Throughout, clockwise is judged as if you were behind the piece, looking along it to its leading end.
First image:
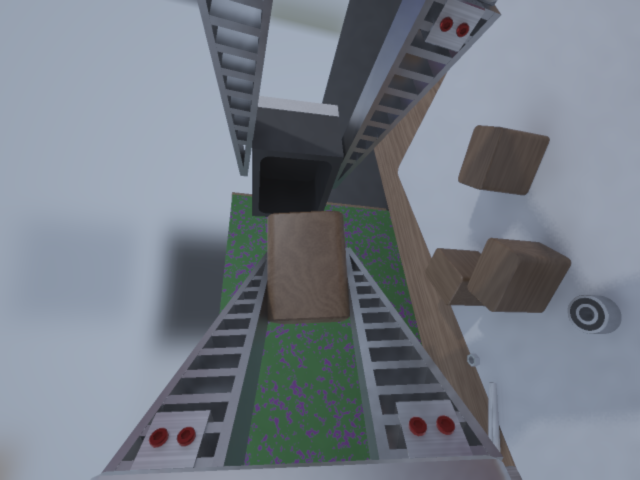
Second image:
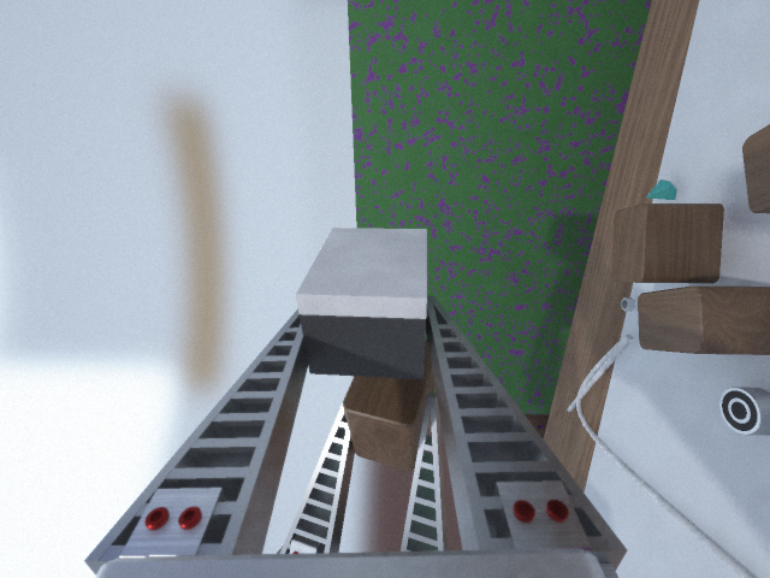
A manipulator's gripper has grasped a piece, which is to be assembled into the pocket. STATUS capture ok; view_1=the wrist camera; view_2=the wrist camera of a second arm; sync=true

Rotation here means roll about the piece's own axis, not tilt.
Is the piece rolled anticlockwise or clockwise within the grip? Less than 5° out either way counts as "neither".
neither
